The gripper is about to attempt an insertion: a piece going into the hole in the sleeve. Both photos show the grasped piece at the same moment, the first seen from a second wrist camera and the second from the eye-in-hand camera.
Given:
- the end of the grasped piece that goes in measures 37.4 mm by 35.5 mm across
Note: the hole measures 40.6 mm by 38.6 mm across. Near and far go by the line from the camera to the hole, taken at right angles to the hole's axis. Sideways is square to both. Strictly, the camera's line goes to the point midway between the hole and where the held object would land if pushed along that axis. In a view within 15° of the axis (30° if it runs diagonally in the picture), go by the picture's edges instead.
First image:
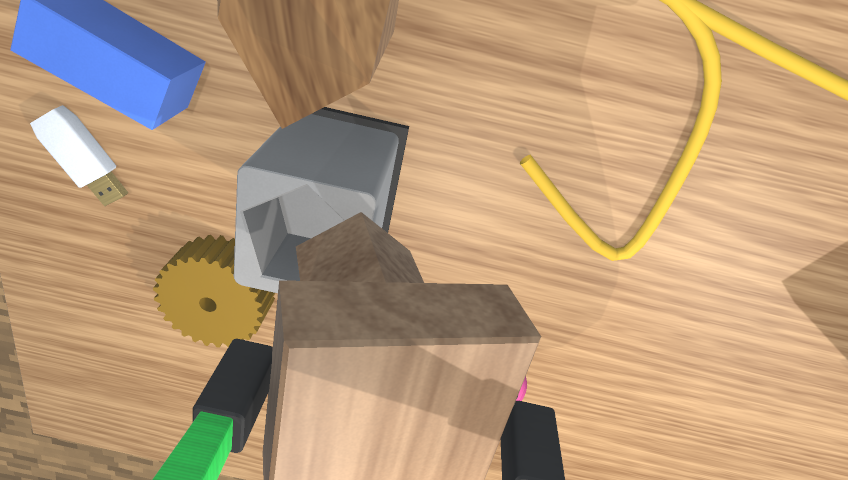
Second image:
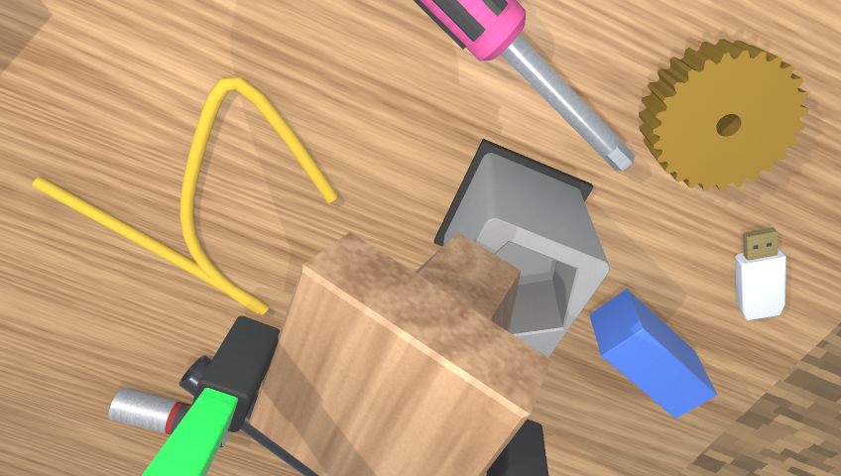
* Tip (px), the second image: [468, 287]

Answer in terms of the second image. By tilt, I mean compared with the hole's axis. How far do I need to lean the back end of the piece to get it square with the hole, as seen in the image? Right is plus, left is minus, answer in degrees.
18.4°

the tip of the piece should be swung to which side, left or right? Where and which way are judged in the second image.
left
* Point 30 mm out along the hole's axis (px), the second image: [526, 353]
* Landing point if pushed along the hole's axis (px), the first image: [356, 253]

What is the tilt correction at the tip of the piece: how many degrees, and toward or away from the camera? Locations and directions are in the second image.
8.4° toward the camera

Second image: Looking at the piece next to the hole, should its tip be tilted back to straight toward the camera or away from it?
Its tip should be tilted back toward the camera.
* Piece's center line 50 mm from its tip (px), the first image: [382, 373]
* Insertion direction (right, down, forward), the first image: [0.09, -0.50, 0.86]
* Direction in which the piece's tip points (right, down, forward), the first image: [-0.26, -0.52, 0.81]
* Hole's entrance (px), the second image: [519, 294]
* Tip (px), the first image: [352, 264]

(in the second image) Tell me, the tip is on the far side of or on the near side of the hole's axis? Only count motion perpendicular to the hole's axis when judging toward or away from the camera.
Near side

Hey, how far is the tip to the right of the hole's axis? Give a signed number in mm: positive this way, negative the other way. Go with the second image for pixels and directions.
-17.0

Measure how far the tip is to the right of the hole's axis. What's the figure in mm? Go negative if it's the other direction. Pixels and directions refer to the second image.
-17.0
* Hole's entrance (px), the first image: [300, 242]
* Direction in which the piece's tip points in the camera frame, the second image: [0.41, -0.36, 0.84]
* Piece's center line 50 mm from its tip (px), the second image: [403, 373]
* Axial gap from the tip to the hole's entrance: 6.7 mm
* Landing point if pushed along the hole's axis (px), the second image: [468, 276]

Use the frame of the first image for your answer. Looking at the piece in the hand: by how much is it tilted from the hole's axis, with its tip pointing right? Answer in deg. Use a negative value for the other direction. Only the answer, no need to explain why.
-19.1

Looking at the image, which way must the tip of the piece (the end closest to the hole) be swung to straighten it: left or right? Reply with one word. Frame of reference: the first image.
right
